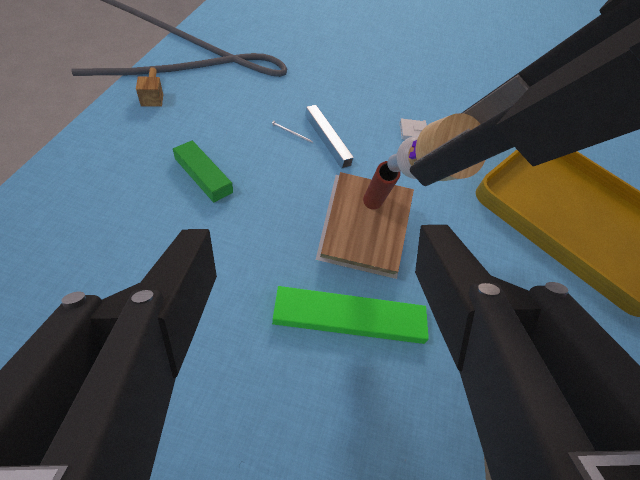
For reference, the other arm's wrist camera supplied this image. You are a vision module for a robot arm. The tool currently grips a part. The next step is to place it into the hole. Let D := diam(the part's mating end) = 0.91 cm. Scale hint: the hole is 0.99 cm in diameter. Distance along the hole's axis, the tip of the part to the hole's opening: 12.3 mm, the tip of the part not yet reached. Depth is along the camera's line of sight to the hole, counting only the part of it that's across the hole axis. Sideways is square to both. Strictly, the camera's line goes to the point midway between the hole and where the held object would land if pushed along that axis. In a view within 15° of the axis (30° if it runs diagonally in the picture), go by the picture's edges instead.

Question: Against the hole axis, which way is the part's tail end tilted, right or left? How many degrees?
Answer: Right, 21°
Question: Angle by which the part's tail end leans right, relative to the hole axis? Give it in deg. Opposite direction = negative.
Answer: 21
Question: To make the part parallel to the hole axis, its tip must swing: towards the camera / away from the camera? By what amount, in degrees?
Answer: Towards, 6°
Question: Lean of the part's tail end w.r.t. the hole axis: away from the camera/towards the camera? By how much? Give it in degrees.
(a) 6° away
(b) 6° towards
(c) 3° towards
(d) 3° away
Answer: b
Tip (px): (395, 163)
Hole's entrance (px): (388, 172)
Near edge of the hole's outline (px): (384, 179)
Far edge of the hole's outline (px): (392, 164)
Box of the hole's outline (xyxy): [379, 163, 397, 180]
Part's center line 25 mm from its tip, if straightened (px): (407, 141)
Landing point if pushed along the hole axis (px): (389, 172)
